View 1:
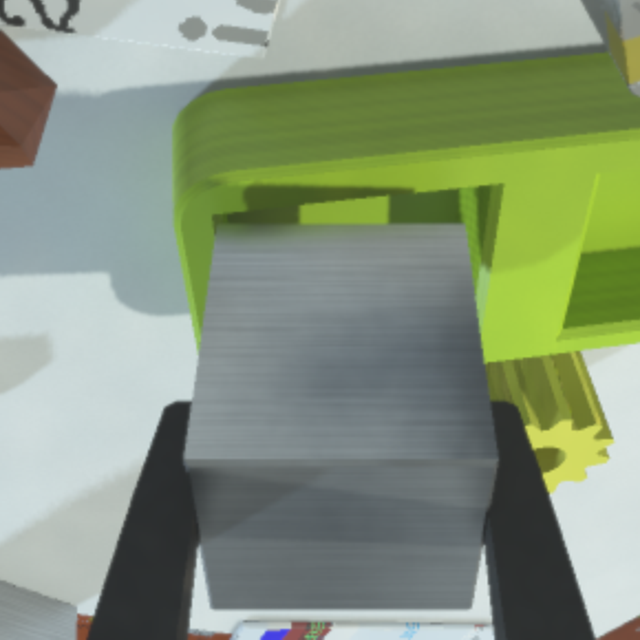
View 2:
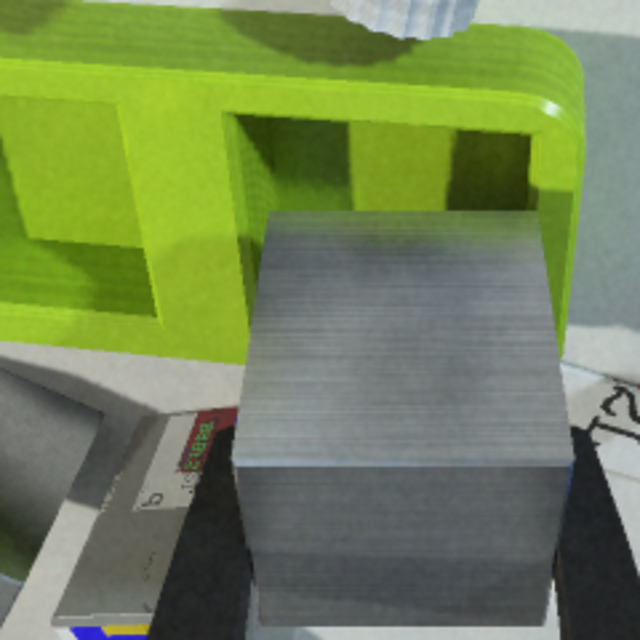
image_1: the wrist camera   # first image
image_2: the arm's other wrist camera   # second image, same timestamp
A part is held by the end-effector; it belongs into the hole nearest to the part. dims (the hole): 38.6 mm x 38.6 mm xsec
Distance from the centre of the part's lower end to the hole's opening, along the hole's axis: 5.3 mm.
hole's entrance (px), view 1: x=359, y=289
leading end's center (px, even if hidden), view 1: x=341, y=303
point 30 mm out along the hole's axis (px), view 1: x=393, y=472
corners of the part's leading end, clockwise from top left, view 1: x=221, y=223, x=460, y=223, x=444, y=372, x=237, y=372
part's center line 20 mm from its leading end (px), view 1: x=341, y=421
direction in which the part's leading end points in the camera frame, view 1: [0.00, -0.62, 0.78]
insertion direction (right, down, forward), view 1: [-0.14, -0.67, 0.73]
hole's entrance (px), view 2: x=382, y=246
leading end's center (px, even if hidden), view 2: x=402, y=298
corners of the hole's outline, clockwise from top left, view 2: x=232, y=119, x=532, y=140, x=515, y=358, x=258, y=333
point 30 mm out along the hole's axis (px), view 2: x=341, y=417
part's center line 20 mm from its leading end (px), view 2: x=402, y=423
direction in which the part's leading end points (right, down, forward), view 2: [0.00, -0.62, 0.78]
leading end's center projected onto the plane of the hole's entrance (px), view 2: x=408, y=272
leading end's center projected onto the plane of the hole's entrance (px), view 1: x=336, y=274
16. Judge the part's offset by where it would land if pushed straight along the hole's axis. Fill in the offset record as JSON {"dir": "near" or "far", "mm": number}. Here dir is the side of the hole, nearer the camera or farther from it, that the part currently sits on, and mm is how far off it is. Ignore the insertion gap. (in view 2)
{"dir": "far", "mm": 3.7}
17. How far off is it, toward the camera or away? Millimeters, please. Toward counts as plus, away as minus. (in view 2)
-3.7 mm
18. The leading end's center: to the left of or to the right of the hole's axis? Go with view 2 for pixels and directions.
right
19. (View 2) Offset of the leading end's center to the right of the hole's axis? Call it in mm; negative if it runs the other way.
+4.2
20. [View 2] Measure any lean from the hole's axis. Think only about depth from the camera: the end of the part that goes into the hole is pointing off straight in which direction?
Toward the camera
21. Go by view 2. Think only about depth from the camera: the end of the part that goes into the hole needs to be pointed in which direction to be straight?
Away from the camera
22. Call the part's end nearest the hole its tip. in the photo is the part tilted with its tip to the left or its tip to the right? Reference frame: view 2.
left
